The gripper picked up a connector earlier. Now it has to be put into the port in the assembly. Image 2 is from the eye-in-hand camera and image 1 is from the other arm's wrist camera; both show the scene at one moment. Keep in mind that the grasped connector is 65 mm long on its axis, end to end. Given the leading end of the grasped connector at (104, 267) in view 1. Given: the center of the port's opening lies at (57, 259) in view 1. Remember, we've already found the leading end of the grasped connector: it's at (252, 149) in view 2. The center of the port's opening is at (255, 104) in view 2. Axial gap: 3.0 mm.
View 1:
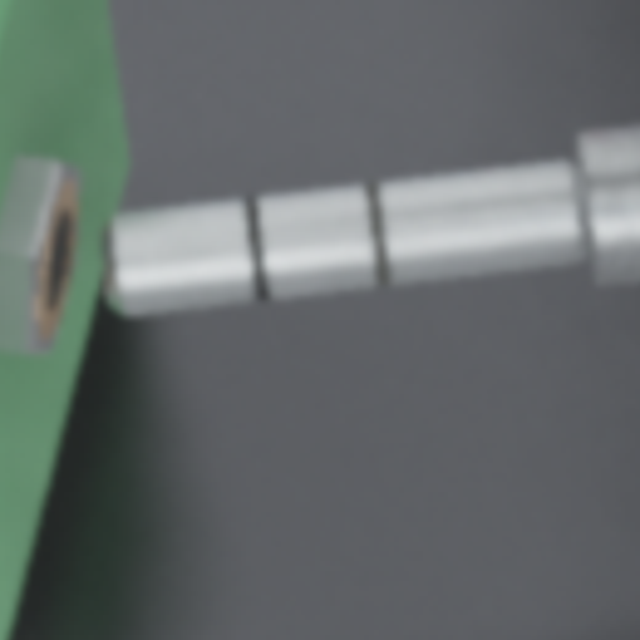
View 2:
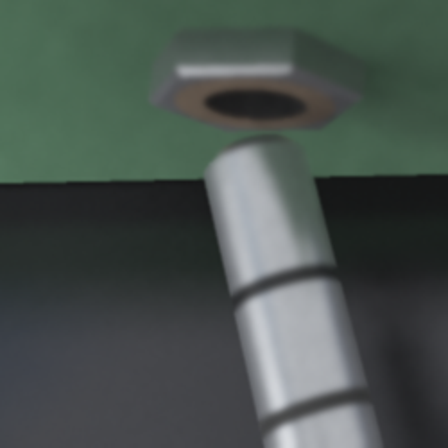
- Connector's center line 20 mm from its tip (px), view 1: (426, 228)
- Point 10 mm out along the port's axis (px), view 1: (215, 284)
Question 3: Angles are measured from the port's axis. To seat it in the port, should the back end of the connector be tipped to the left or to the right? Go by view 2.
left
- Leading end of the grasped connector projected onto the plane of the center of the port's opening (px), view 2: (255, 104)
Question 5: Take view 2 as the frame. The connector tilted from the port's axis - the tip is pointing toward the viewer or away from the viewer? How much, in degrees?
Away, 6°
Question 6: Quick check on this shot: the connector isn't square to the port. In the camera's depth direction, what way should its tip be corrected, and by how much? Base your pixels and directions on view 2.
Toward the camera, 6°
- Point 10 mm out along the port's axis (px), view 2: (244, 259)
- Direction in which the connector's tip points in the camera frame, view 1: [-0.99, 0.12, 0.06]
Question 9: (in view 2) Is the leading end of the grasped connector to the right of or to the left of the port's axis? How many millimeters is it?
0 mm
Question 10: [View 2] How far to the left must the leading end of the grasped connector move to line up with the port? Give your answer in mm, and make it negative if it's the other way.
0
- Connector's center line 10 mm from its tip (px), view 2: (288, 299)
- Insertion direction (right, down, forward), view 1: [-0.97, -0.14, 0.21]
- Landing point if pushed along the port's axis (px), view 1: (57, 259)
